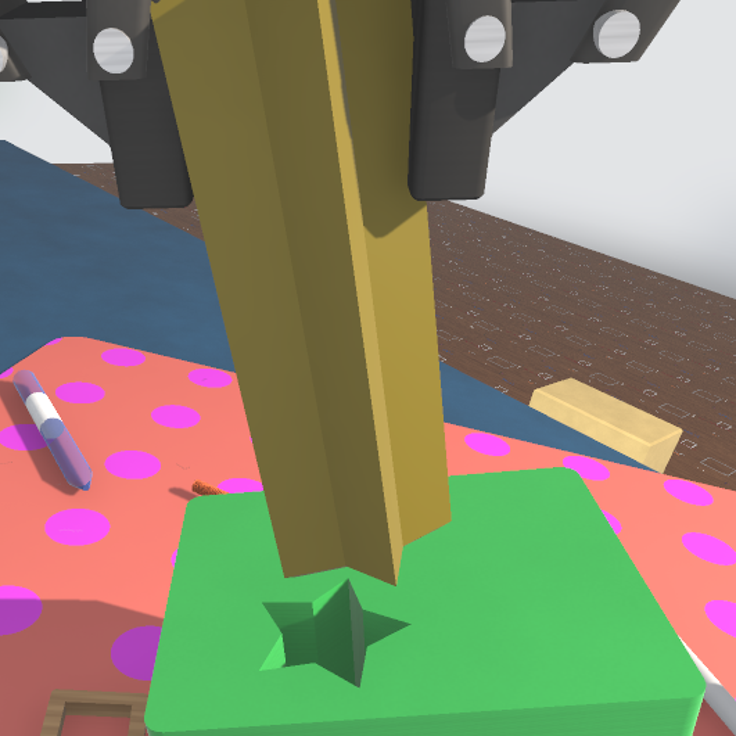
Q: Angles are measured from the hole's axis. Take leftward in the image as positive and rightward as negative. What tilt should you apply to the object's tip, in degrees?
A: 5°

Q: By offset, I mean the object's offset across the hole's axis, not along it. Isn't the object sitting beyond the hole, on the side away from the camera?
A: No

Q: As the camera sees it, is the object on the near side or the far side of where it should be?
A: the near side

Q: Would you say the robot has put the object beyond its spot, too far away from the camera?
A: No

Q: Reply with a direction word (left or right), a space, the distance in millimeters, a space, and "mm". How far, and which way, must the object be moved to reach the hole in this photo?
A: left 7 mm

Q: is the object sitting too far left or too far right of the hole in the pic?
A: too far right

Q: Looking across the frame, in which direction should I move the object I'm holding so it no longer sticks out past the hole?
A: To the left.
